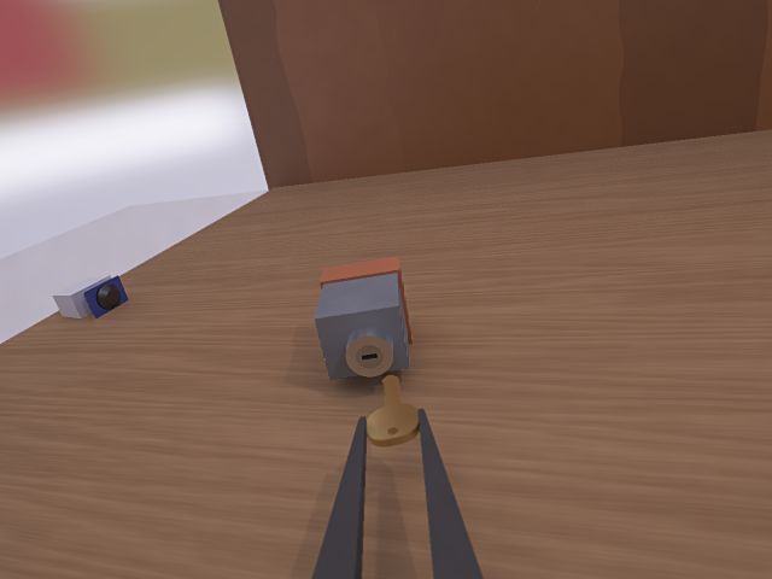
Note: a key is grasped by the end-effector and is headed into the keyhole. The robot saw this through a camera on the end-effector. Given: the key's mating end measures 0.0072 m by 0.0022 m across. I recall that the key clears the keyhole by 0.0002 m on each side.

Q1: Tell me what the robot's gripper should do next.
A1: Tilt the key's rear end 2 degrees farther from the camera, pivoting on its tip. Turn it 4 degrees clockwise, as seen from its rear end. Shift the key 9.4 mm left and 5.4 mm farther from the camera. Then push it straight in.
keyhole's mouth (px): (369, 356)
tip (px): (389, 377)
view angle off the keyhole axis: 32 degrees
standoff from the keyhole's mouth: 25.2 mm
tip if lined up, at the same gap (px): (367, 387)
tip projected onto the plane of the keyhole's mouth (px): (389, 347)
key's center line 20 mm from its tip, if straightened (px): (390, 406)
